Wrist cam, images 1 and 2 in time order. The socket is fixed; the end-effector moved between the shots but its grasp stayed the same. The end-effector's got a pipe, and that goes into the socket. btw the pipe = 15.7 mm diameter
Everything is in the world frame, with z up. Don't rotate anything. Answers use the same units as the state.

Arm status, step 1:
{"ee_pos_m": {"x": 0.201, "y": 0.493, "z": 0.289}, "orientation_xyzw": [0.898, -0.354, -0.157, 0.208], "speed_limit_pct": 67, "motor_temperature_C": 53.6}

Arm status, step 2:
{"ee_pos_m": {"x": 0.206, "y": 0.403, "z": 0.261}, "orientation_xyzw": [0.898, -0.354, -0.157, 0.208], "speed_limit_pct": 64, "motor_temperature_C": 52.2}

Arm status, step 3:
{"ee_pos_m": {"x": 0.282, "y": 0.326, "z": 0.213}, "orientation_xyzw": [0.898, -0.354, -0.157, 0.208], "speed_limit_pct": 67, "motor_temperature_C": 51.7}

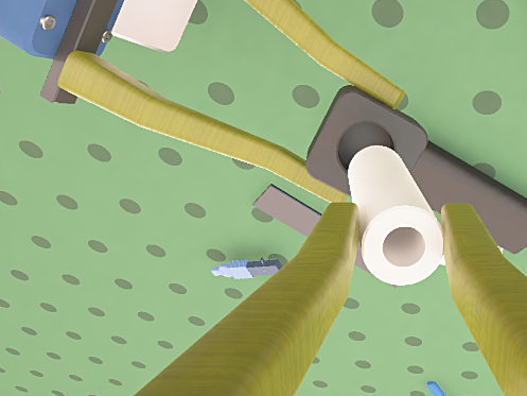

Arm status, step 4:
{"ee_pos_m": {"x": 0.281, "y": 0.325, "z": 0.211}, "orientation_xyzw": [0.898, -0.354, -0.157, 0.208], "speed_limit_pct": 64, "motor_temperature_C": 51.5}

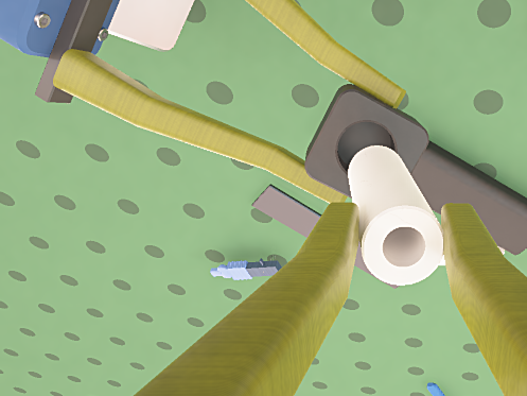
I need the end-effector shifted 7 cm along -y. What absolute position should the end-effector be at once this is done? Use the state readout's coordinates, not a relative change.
{"x": 0.281, "y": 0.255, "z": 0.211}
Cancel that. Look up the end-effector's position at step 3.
{"x": 0.282, "y": 0.326, "z": 0.213}
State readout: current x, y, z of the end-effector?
{"x": 0.281, "y": 0.325, "z": 0.211}
